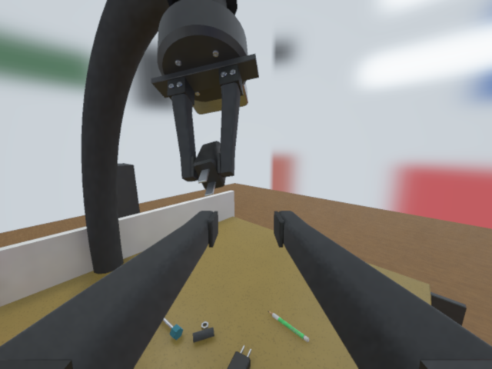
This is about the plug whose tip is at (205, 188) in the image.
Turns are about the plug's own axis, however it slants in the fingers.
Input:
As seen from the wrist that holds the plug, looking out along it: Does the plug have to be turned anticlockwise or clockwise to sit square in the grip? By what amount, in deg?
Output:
5° anticlockwise
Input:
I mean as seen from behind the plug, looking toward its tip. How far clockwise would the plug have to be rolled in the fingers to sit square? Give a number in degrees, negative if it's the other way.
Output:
-5
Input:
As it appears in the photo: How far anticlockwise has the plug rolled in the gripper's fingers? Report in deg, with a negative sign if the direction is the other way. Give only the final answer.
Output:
5
